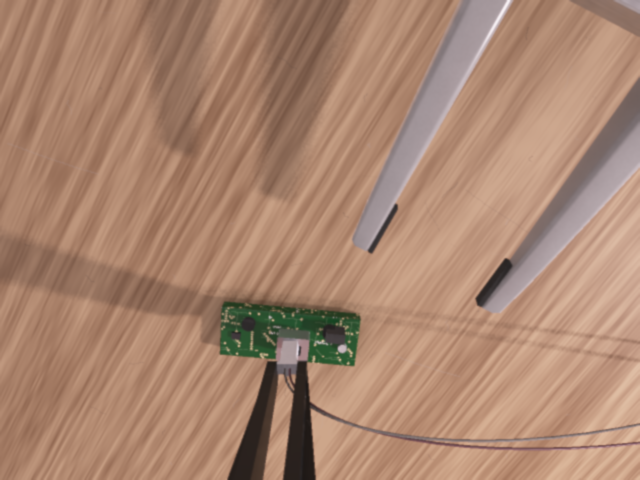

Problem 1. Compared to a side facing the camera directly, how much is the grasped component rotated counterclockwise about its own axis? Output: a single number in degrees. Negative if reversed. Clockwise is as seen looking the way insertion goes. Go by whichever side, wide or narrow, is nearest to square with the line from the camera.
8
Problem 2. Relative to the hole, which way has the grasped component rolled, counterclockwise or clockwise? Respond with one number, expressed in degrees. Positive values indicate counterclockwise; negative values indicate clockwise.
6
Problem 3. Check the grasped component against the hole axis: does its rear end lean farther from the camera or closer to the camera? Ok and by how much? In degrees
Farther, 1 degree
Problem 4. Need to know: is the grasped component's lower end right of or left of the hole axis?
Left
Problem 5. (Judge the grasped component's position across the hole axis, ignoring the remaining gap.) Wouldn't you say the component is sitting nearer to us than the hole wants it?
Yes
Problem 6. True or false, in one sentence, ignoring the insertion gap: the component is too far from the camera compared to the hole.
False, it is not too far from the camera.
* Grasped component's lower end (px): [290, 345]
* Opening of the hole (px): [292, 350]
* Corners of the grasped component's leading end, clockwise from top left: [282, 340], [298, 340], [298, 349], [283, 349]
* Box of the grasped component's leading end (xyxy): [282, 340, 298, 349]
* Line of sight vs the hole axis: 30 degrees
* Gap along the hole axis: 0.4 mm
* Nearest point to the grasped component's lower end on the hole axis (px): [292, 350]
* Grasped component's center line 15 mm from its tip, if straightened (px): [288, 363]
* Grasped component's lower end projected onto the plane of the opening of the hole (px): [290, 344]
